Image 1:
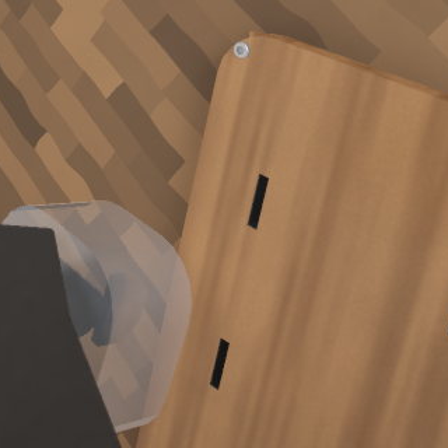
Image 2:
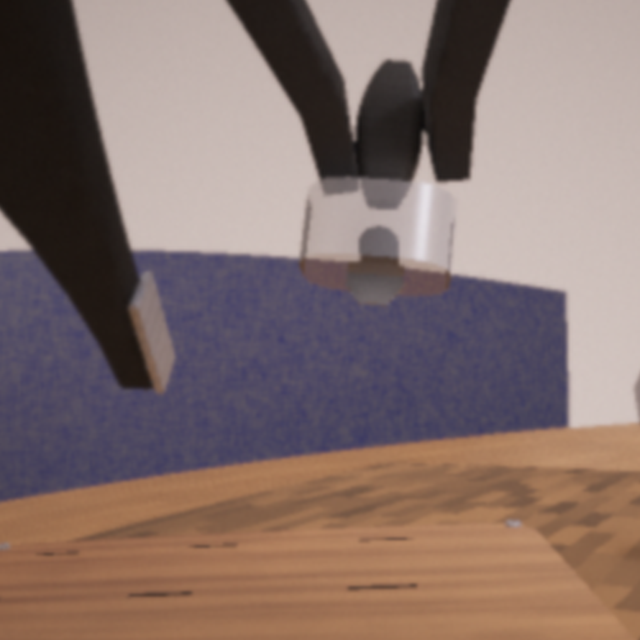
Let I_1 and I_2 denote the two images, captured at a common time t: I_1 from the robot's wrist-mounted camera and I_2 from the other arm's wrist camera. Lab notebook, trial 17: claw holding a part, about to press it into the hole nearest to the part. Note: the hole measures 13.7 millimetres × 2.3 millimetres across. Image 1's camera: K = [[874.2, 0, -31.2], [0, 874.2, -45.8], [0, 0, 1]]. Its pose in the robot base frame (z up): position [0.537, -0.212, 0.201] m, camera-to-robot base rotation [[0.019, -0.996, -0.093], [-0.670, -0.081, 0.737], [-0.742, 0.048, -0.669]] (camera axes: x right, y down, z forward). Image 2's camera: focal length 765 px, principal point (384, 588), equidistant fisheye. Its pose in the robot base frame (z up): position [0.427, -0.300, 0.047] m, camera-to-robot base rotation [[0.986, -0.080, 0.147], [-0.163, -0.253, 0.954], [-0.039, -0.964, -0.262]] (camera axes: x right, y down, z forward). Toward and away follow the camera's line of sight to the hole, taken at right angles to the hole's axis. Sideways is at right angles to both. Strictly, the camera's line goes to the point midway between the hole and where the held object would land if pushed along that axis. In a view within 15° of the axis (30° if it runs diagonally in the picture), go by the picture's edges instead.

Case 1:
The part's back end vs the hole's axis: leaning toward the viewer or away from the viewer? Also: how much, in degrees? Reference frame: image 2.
away, 9°

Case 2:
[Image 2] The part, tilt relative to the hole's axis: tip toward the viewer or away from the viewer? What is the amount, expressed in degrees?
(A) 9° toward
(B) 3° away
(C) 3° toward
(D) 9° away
A

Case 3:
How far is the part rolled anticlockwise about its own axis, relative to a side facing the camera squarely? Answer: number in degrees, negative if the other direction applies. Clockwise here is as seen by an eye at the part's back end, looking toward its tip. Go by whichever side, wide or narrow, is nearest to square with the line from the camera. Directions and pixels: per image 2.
-3

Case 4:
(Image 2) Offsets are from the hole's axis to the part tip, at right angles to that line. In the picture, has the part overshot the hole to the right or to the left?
It has overshot to the left.

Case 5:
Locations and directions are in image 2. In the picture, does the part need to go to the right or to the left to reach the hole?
It needs to go to the right.

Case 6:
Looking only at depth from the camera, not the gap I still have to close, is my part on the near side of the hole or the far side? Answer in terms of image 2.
It's on the near side.

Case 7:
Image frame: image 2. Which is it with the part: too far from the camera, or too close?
Too close to the camera, 10.3 mm.
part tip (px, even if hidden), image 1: (142, 304)
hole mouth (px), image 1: (257, 201)
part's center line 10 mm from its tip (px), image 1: (104, 310)
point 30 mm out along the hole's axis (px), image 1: (187, 233)
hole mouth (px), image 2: (386, 539)
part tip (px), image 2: (372, 304)
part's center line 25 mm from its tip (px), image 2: (381, 209)
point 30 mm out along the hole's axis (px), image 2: (381, 424)
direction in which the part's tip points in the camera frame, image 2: [-0.09, 0.99, 0.12]
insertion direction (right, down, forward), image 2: [0.04, 0.96, 0.26]
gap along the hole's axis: 59.8 mm
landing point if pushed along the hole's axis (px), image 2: (382, 547)
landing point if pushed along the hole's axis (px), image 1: (295, 224)

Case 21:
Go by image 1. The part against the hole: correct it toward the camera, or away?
away

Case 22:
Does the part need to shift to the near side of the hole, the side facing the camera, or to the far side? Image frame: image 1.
far
